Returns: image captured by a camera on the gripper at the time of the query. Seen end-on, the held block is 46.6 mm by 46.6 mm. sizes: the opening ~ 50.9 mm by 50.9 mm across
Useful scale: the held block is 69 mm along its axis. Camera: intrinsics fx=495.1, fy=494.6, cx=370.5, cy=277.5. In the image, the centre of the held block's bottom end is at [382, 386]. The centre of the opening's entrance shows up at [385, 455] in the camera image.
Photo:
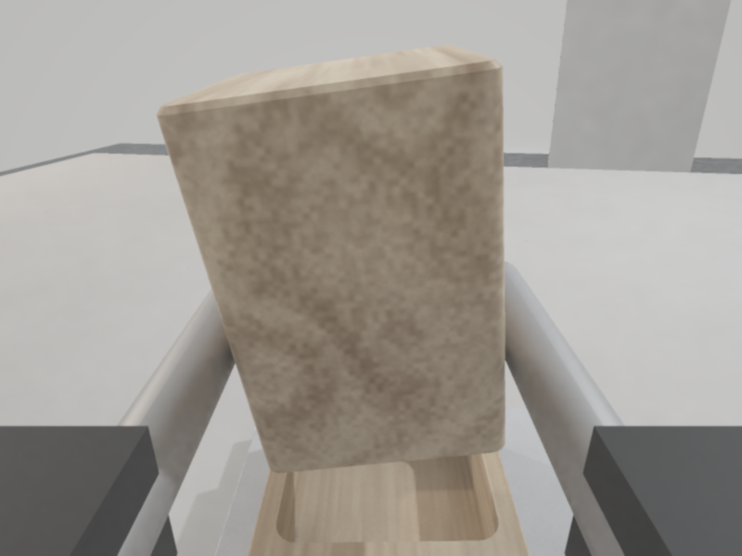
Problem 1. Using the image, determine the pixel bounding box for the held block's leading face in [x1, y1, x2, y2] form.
[271, 323, 503, 473]
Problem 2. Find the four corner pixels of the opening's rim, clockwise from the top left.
[303, 396], [466, 392], [503, 540], [271, 543]
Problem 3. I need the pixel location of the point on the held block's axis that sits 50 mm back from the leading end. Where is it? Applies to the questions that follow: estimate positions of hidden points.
[350, 176]
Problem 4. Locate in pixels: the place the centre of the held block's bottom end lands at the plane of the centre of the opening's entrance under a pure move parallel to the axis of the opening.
[385, 473]
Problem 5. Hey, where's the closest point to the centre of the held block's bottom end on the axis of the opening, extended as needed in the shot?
[382, 370]
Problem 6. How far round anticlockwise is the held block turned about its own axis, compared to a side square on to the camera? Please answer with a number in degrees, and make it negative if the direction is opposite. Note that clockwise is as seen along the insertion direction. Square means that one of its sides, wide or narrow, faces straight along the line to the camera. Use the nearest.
-4
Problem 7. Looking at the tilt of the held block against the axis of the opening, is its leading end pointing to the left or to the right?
Right
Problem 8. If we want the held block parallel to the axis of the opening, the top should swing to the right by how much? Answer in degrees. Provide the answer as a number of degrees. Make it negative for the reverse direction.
5
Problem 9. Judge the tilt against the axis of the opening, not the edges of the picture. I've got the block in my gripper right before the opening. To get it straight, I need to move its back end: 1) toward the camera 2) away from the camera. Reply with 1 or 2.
2
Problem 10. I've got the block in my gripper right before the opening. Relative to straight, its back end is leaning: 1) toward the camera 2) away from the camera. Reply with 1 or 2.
1
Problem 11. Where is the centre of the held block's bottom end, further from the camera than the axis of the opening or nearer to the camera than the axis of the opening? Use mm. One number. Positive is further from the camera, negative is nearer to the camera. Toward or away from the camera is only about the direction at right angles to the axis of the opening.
-6.0
